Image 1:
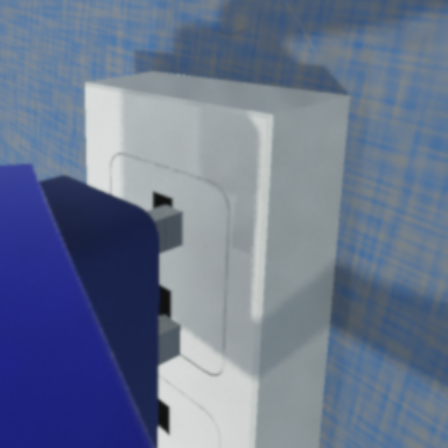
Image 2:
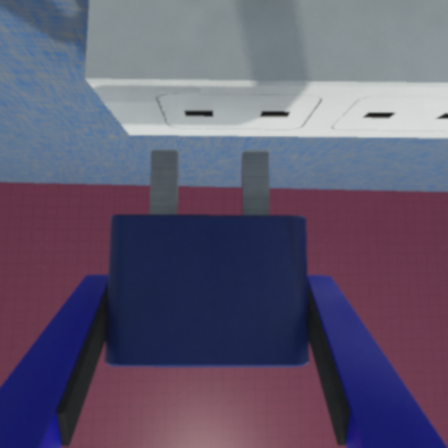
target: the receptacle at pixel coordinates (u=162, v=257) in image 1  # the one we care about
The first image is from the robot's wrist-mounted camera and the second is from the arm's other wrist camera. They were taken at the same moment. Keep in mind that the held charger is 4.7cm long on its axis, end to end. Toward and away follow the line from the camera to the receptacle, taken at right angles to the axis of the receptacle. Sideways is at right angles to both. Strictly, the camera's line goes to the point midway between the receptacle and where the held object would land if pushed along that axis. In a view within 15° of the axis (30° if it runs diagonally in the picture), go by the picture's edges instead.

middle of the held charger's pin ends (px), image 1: (175, 280)
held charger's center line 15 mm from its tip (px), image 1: (111, 306)
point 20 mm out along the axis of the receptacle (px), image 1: (91, 284)
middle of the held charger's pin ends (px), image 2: (210, 151)
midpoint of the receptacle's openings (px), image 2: (237, 113)
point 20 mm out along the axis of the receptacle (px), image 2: (237, 182)
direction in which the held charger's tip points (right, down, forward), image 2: [0.01, -0.99, 0.15]
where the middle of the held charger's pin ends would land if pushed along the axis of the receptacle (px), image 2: (210, 93)
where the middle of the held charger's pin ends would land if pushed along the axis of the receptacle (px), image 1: (230, 257)

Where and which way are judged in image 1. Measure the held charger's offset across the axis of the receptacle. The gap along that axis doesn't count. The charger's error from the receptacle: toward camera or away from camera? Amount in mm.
Toward camera, 18.7 mm.

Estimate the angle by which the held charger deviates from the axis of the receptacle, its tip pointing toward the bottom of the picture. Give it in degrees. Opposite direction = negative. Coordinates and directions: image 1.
0

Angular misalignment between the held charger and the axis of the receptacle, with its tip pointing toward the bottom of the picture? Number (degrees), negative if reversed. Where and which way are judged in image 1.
0

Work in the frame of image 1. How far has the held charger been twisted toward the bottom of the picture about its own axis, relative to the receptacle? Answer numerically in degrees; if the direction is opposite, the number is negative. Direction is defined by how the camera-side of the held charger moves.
0

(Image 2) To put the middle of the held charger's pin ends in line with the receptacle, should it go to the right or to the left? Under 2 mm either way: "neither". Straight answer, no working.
right

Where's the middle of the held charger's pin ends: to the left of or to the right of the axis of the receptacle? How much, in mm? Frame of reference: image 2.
left, 7.1 mm
